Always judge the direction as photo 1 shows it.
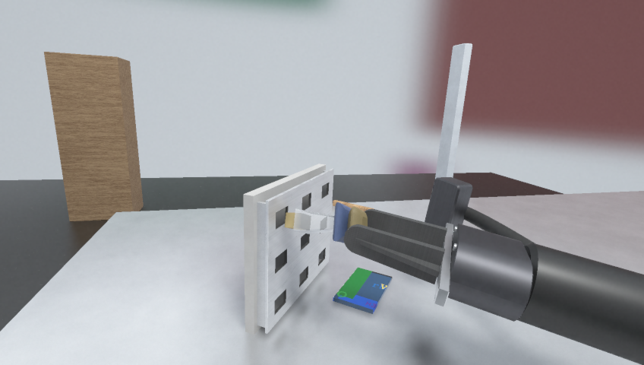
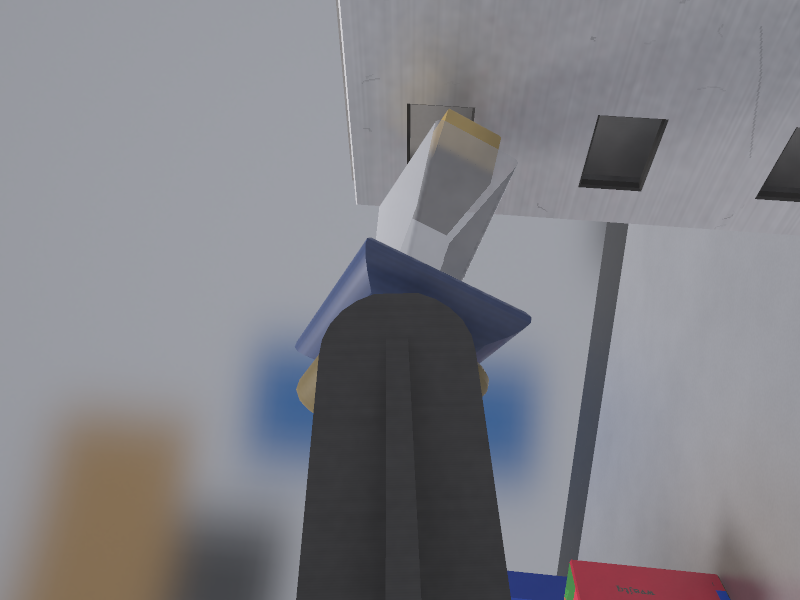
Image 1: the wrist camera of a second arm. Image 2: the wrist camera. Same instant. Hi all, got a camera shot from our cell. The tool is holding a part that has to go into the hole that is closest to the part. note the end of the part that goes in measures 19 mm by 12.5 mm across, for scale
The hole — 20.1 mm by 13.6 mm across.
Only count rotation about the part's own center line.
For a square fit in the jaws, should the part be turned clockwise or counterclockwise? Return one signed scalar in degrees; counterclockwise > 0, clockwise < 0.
+25
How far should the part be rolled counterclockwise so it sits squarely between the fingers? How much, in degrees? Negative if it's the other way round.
+25
